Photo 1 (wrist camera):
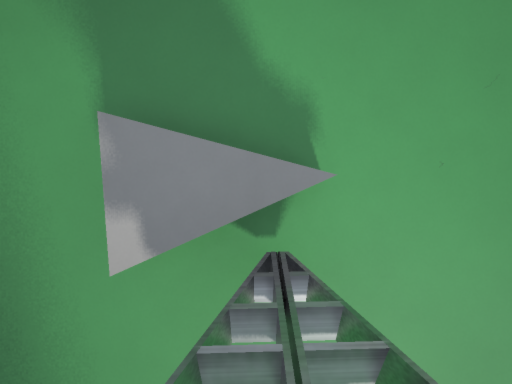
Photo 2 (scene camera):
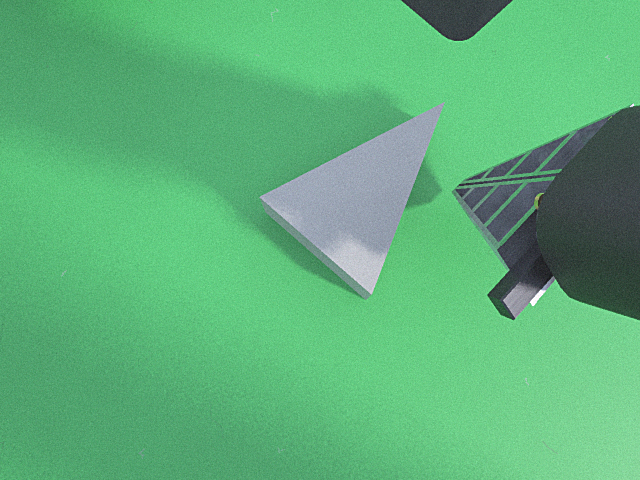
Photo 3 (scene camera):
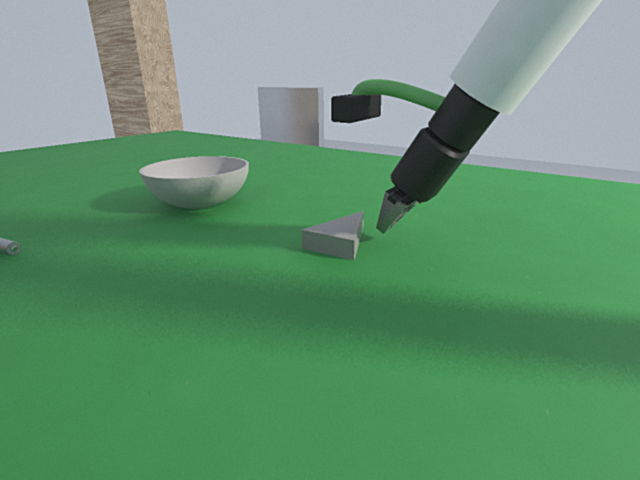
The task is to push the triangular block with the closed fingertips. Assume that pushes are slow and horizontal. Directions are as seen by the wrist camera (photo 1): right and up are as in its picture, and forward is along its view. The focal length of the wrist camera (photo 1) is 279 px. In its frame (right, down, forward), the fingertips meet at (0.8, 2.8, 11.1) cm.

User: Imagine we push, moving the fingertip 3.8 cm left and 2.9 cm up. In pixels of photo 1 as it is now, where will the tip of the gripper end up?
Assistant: (182, 189)

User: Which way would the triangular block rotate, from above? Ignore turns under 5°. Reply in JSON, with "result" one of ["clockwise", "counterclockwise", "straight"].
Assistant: {"result": "straight"}
